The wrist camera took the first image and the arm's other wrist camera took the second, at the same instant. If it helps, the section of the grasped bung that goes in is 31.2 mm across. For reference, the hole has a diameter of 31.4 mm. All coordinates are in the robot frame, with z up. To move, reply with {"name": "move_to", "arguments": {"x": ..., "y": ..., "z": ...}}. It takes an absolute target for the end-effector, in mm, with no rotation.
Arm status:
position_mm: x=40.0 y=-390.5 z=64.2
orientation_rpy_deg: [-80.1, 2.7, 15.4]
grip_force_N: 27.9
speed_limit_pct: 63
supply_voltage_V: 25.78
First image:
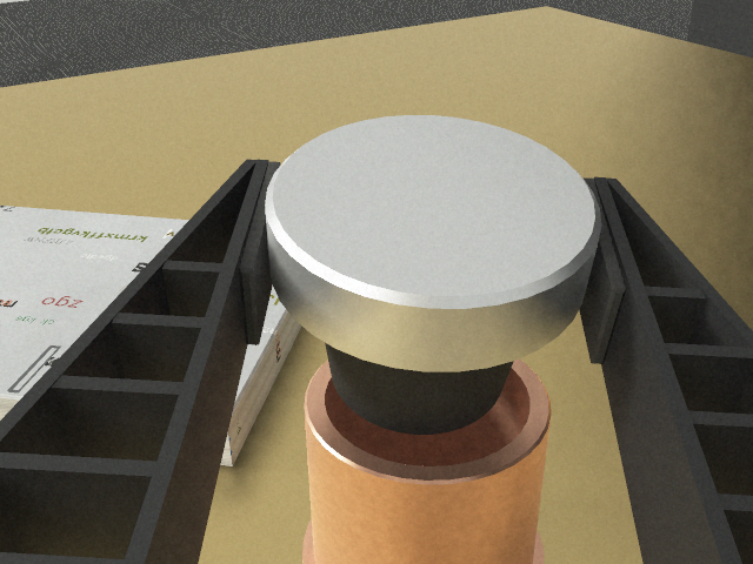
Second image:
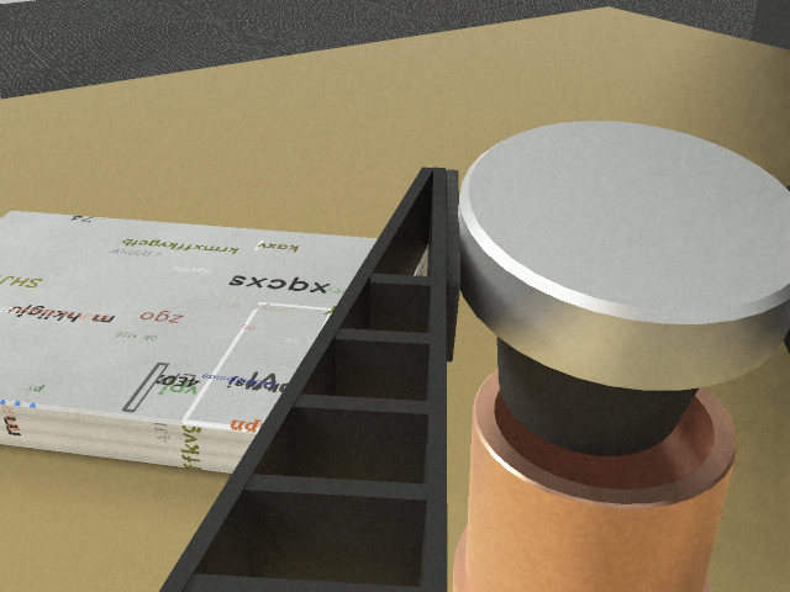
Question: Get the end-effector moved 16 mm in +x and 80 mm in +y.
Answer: {"name": "move_to", "arguments": {"x": 56.0, "y": -310.5, "z": 64.2}}
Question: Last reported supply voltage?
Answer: 25.78 V
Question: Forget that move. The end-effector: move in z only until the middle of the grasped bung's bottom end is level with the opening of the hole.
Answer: {"name": "move_to", "arguments": {"x": 40.0, "y": -390.5, "z": 61.7}}
